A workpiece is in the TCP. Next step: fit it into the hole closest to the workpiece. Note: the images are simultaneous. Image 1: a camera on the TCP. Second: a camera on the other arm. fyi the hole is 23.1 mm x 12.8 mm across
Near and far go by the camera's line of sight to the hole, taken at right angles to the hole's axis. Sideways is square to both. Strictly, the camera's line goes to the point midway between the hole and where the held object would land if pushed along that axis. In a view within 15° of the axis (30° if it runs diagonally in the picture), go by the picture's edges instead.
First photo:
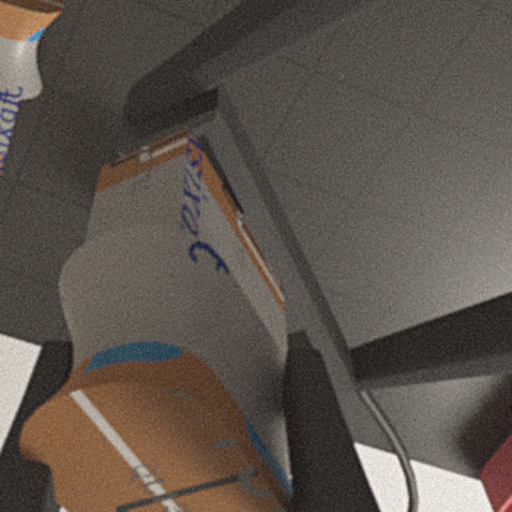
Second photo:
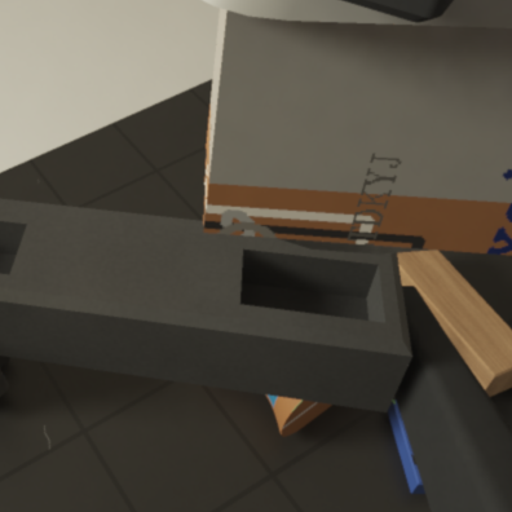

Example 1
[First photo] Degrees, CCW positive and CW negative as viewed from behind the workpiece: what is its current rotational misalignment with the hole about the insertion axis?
3°
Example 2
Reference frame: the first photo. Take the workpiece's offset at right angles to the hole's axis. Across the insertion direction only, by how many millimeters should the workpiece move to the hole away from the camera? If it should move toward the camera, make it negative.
+3 mm
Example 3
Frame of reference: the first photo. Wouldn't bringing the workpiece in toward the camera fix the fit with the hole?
No
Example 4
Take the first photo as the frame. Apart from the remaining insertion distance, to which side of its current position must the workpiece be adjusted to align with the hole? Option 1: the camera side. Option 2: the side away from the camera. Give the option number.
2
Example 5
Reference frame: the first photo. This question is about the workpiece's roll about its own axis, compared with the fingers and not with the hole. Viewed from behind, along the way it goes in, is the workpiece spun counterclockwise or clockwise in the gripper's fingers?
counterclockwise
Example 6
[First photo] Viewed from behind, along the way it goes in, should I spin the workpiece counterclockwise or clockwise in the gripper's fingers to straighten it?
clockwise
